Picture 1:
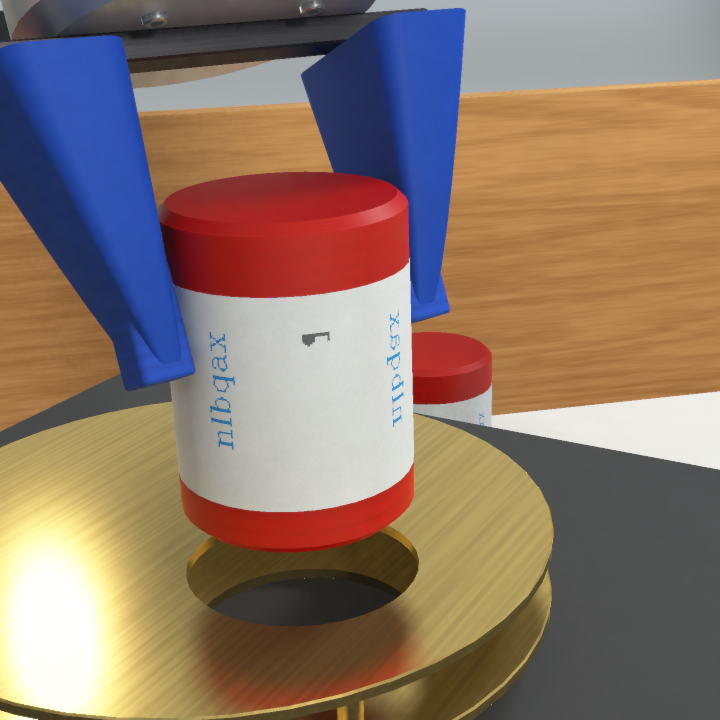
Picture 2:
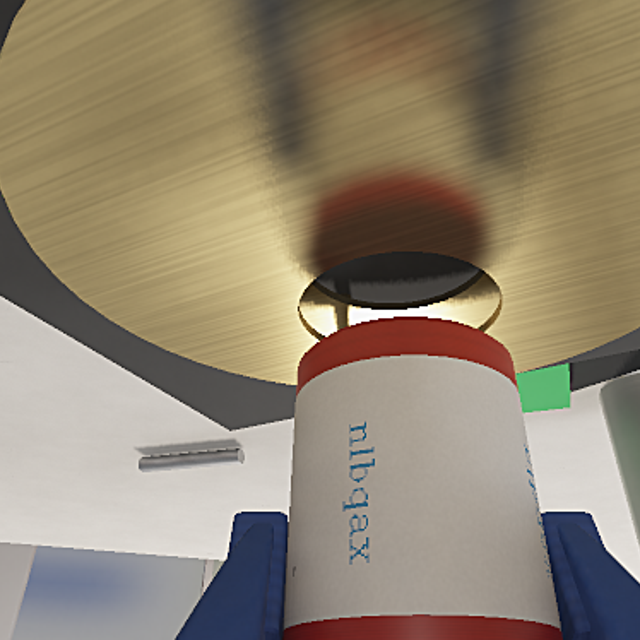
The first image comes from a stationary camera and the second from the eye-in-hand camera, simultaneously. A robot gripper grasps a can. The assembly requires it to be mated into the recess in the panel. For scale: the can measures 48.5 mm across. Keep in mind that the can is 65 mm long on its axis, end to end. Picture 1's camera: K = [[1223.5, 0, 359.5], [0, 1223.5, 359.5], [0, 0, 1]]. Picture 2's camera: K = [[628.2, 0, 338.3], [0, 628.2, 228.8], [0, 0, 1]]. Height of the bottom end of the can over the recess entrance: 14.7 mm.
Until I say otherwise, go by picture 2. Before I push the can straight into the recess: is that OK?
Yes. It's lined up and straight, so slide it straight in.
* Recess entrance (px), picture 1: (302, 563)
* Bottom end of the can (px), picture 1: (299, 500)
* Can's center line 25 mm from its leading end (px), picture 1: (292, 389)
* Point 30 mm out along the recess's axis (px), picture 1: (296, 434)
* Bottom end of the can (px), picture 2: (403, 366)
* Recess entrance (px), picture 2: (399, 311)
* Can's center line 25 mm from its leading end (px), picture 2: (410, 478)
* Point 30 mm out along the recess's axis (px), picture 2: (407, 432)
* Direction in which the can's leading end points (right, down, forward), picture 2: [0.01, -0.78, 0.62]
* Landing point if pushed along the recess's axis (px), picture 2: (399, 310)
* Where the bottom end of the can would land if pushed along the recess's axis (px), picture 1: (302, 562)
